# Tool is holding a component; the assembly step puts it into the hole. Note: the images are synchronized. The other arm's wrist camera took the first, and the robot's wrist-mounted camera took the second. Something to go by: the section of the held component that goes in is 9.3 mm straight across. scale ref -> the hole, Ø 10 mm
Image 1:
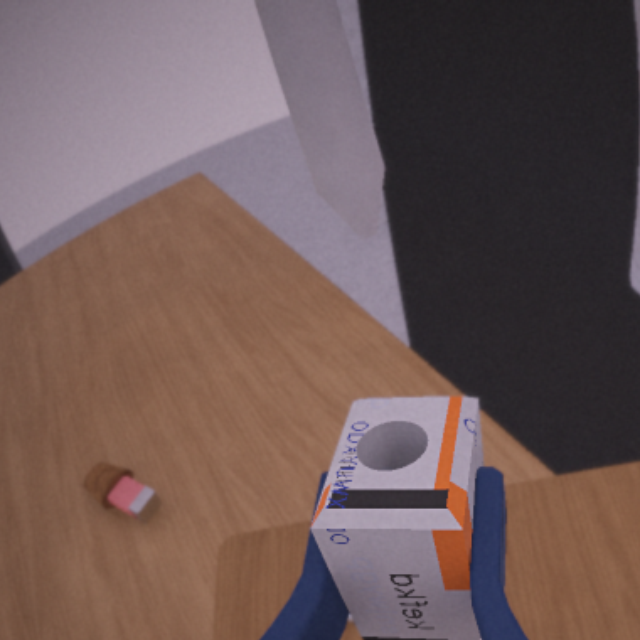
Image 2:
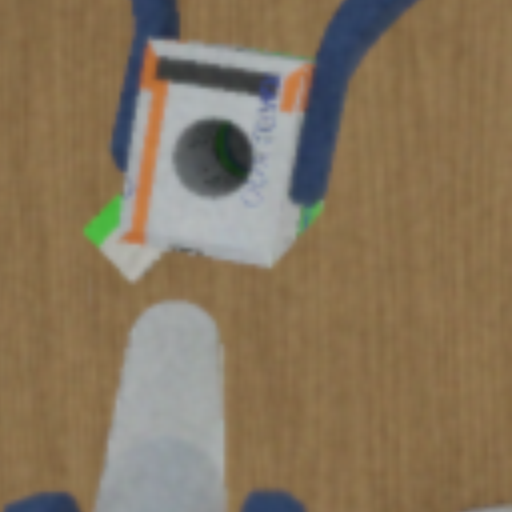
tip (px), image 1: (369, 235)
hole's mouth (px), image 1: (391, 444)
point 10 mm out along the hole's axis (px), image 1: (378, 385)
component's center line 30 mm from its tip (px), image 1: (302, 25)
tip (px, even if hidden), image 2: (176, 324)
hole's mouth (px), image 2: (213, 158)
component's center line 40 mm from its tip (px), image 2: (165, 455)
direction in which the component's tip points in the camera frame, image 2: [-0.15, -0.41, 0.90]
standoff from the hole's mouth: 23.7 mm
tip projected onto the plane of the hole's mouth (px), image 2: (214, 289)
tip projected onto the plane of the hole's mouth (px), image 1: (393, 376)
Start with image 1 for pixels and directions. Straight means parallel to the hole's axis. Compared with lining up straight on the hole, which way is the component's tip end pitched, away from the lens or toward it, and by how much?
Toward the lens, 6°
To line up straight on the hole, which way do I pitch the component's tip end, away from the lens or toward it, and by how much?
Away from the lens, 6°
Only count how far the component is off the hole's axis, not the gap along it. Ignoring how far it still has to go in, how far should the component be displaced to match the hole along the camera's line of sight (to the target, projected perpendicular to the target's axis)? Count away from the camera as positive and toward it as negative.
-15.9 mm
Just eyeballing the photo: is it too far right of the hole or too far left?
It's too far right.
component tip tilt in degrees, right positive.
9
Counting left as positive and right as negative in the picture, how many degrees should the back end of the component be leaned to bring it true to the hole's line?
-9°
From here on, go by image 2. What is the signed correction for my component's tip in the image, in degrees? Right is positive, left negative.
9°
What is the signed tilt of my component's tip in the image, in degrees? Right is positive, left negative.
-9°
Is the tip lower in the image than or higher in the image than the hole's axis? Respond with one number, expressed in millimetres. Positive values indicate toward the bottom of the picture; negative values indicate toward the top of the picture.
16.1
